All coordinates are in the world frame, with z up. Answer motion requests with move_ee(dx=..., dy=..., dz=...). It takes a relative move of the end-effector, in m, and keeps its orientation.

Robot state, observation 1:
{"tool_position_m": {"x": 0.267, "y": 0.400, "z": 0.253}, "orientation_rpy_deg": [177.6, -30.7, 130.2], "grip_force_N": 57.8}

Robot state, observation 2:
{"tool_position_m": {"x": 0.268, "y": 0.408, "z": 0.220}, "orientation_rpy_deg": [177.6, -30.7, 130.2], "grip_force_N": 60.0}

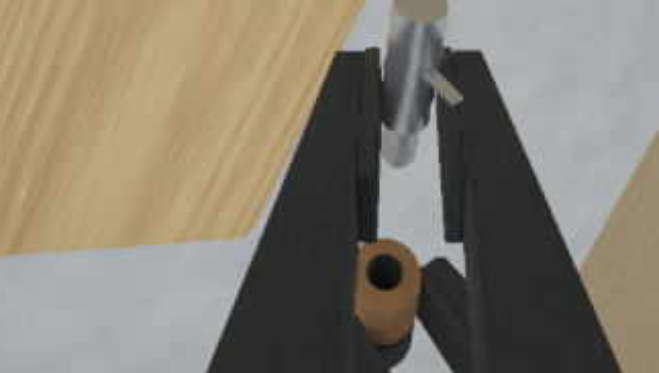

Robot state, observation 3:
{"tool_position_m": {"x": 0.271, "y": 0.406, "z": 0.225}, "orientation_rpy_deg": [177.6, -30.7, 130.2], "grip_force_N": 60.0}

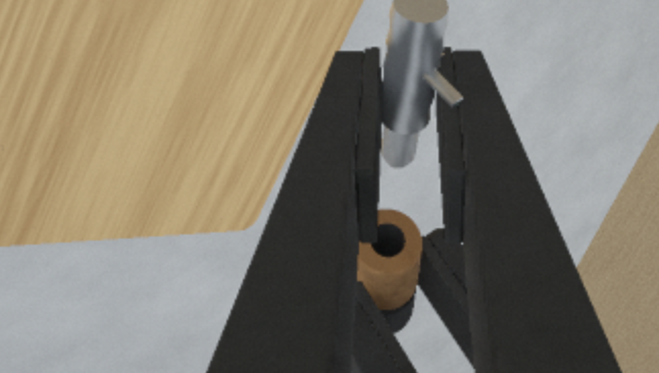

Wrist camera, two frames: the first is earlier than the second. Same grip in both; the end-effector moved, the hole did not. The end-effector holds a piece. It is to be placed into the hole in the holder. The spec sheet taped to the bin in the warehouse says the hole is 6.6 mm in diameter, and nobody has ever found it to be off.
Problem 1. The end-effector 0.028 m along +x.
move_ee(dx=0.028, dy=0.000, dz=0.000)
